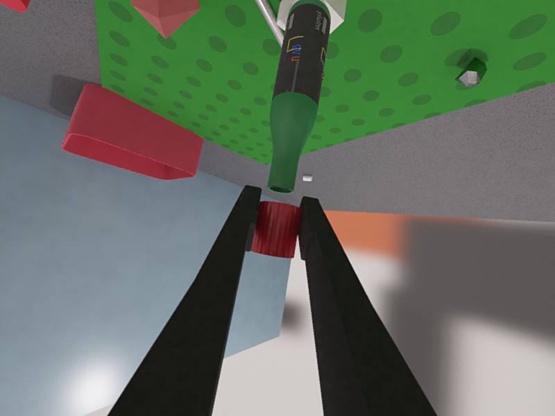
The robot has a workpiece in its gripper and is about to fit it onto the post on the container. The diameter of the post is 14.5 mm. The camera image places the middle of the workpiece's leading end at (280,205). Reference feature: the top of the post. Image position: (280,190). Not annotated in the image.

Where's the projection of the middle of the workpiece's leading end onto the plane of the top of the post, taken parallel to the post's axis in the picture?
(283,187)

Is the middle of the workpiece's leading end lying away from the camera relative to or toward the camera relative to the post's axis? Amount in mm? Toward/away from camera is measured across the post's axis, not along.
Hard to tell from this view: somewhere between 13.0 mm toward and 2.0 mm toward. I'd look again from closer, or from another side.

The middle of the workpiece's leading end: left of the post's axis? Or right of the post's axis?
right

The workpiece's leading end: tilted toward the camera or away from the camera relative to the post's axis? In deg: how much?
toward, 0.5°

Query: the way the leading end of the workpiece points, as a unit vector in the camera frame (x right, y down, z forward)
[0.17, -0.98, 0.14]

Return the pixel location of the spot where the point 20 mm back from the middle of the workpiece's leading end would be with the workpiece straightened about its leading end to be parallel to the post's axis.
(273,246)

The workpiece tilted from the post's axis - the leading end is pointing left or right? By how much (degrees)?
right, 0.2°

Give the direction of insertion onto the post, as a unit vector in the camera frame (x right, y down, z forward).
[0.16, -0.97, 0.15]

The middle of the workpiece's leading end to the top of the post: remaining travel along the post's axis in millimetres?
9.4 mm

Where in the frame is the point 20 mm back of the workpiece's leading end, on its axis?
(273,246)

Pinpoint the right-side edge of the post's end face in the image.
(293,192)
